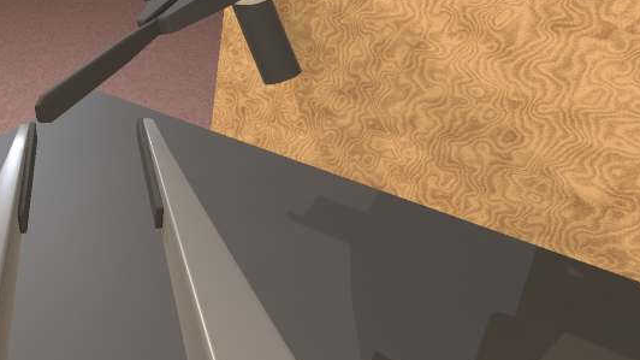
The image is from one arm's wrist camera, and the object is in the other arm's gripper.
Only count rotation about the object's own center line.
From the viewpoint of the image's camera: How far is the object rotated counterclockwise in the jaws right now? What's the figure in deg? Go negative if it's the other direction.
-15.6
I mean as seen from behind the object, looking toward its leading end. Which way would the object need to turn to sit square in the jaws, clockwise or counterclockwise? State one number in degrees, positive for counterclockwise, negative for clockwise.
-15.6
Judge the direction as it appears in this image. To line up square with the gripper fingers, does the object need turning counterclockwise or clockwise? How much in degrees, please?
counterclockwise, 15.6°
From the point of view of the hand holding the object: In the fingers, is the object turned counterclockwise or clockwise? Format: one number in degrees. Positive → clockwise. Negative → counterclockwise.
-15.6
